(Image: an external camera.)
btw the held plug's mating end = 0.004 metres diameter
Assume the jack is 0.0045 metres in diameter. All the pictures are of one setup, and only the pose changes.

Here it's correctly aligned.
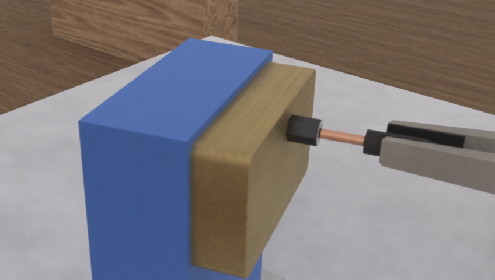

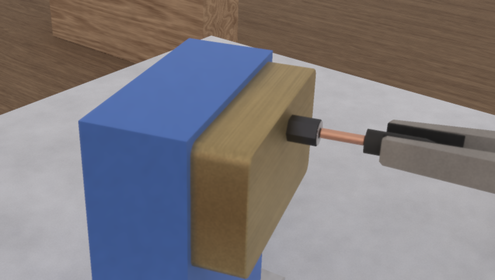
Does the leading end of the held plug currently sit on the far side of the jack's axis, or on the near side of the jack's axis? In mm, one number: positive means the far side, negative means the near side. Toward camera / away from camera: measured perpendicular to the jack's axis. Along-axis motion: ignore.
-0.1
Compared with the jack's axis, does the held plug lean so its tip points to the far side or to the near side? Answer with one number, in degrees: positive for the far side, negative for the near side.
0
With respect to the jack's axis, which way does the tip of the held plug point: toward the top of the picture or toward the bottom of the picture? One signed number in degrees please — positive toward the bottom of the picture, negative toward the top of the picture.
0
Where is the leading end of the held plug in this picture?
(320, 132)
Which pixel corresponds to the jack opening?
(319, 133)

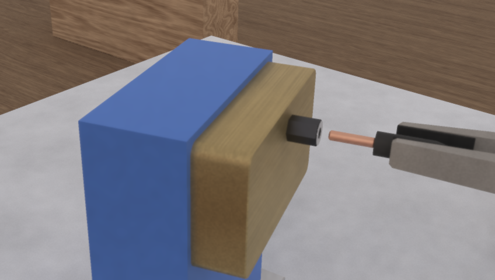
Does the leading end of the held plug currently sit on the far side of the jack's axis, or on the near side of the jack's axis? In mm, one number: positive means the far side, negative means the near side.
0.0
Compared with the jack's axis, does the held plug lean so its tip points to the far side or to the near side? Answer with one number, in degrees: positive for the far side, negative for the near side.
0
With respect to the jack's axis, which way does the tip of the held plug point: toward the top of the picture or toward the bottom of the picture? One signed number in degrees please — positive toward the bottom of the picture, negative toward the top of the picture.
0
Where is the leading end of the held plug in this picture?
(329, 134)
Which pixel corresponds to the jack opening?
(319, 133)

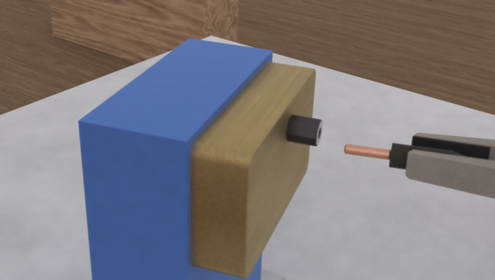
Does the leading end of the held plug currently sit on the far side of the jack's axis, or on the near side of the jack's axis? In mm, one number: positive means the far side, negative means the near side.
4.7
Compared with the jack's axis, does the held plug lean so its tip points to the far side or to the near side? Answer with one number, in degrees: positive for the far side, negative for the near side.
-1
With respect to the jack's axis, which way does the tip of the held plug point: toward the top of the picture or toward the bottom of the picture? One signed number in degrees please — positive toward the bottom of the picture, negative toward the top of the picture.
3
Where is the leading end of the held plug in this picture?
(344, 148)
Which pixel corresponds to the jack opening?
(319, 133)

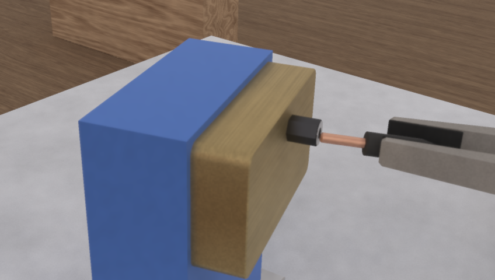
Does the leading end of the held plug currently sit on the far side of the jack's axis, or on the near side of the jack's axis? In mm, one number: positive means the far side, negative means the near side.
-2.9
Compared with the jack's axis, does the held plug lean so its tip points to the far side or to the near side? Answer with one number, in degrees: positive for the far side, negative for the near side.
-22
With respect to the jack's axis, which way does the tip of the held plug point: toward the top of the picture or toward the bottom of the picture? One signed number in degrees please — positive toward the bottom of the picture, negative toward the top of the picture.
2
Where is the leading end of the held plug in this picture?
(320, 137)
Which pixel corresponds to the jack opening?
(319, 133)

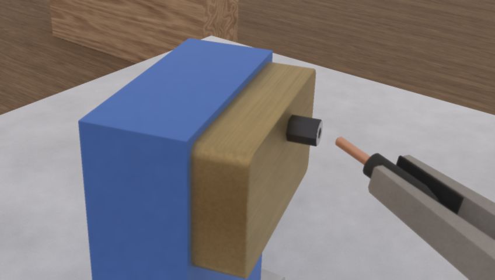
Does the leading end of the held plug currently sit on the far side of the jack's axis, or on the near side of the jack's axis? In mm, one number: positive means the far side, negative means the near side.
0.8
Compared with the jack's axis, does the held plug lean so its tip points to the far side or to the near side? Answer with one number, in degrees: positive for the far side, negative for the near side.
25
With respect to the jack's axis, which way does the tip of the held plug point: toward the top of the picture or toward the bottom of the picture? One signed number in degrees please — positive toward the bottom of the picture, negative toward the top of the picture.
-21
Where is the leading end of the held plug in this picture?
(337, 140)
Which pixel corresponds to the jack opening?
(319, 133)

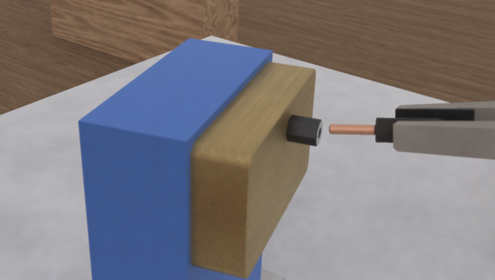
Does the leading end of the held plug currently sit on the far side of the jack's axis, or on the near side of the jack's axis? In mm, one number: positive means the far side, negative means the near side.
-0.4
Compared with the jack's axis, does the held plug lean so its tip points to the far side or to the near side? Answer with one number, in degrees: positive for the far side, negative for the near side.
-1
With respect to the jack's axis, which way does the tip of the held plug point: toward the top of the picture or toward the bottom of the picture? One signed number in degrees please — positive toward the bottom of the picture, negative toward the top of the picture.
9
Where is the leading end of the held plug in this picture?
(329, 129)
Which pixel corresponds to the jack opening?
(319, 133)
